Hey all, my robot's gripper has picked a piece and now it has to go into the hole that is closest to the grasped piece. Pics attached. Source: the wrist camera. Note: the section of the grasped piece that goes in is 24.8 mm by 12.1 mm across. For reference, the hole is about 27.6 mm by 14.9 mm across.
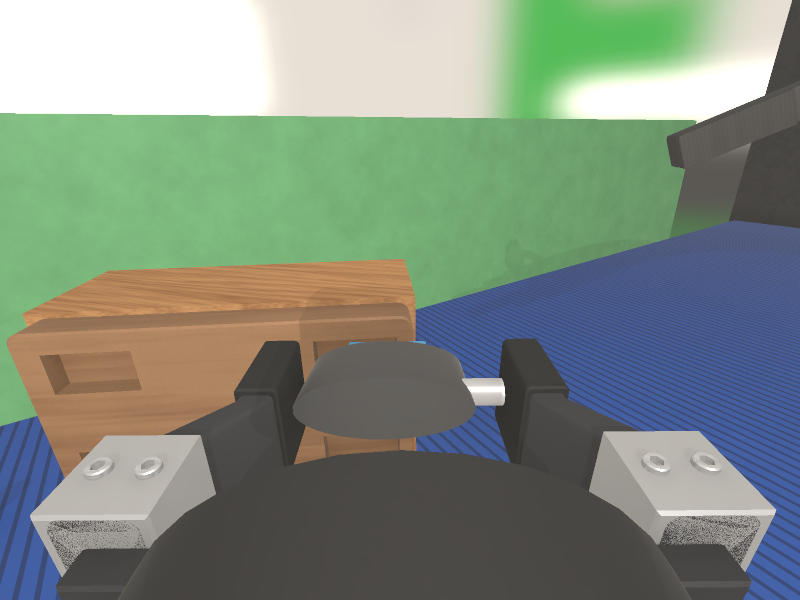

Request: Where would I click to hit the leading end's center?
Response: (387, 357)
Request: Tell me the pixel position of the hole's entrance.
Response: (356, 358)
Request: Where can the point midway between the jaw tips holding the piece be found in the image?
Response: (401, 380)
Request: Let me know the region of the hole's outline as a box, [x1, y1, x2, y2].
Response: [312, 337, 397, 380]
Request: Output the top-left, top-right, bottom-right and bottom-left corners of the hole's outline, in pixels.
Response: (312, 341), (396, 337), (397, 375), (317, 380)
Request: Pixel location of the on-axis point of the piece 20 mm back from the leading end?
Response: (385, 385)
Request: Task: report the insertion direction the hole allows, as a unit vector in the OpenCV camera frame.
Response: [-0.07, -0.37, 0.93]
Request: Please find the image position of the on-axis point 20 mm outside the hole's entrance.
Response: (354, 393)
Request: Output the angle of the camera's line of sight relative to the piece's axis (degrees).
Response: 23
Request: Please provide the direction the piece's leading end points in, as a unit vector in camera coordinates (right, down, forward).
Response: [0.00, -0.25, 0.97]
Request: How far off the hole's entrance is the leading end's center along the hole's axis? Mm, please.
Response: 2 mm
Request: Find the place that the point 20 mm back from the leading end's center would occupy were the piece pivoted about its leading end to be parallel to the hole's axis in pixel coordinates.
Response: (391, 393)
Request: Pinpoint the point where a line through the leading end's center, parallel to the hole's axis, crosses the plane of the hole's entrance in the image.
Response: (387, 354)
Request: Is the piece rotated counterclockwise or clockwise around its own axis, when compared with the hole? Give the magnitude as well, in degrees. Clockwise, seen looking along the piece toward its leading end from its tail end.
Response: 1° clockwise
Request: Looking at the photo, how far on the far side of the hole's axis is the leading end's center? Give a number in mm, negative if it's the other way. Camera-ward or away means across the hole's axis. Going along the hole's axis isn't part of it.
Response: -2
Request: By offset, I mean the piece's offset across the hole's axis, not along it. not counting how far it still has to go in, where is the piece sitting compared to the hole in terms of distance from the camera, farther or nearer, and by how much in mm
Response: nearer, 2 mm
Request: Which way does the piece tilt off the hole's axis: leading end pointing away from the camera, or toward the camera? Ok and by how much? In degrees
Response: 7° away
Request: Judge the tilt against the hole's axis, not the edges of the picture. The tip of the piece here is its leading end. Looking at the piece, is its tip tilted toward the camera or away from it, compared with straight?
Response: away
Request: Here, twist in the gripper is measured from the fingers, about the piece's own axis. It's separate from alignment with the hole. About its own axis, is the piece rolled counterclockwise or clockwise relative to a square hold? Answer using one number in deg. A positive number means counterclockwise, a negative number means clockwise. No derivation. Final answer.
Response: 0
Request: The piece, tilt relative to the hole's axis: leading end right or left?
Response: right
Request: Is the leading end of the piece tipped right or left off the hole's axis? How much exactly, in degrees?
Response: 4° right
